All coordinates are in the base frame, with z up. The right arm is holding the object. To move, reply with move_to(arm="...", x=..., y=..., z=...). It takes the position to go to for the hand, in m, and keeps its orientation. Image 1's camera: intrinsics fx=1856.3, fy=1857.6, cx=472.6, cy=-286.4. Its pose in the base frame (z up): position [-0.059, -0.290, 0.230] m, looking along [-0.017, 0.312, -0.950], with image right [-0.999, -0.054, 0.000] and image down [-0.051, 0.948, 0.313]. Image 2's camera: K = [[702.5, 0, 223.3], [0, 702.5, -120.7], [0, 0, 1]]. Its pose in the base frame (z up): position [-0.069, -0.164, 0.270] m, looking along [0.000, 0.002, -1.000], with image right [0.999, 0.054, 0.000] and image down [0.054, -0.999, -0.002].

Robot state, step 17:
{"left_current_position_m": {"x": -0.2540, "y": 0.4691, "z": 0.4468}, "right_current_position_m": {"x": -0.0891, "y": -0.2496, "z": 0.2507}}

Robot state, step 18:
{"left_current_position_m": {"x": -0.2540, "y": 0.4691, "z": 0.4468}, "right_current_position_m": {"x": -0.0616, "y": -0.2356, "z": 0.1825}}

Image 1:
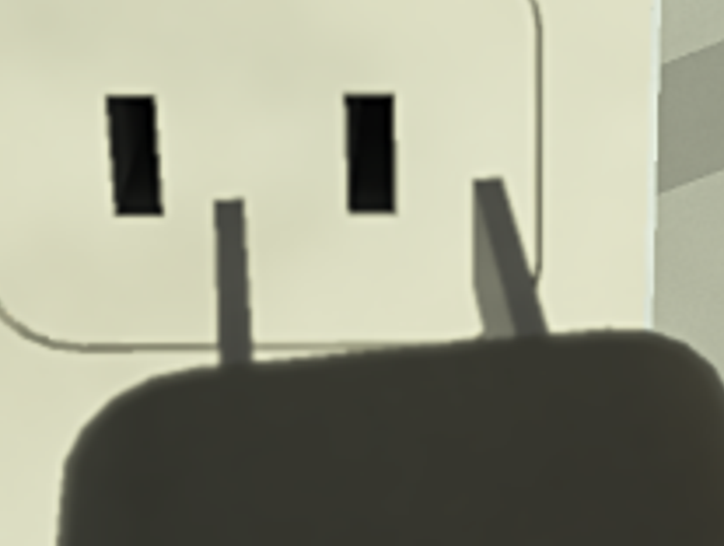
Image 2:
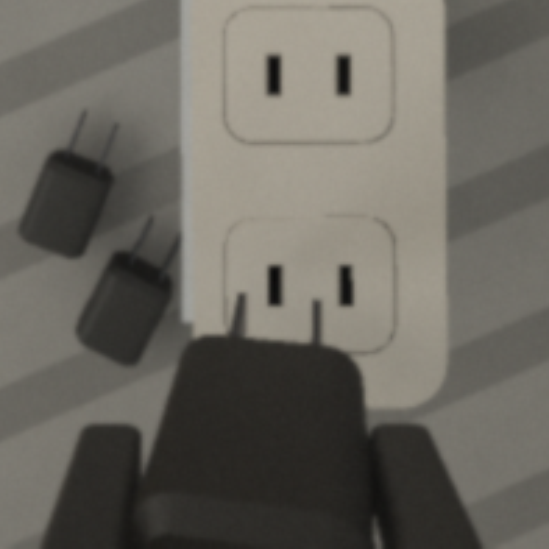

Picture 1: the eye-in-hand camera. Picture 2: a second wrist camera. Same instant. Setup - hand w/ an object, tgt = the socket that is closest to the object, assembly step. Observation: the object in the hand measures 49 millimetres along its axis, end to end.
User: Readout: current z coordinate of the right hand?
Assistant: 0.1825 m
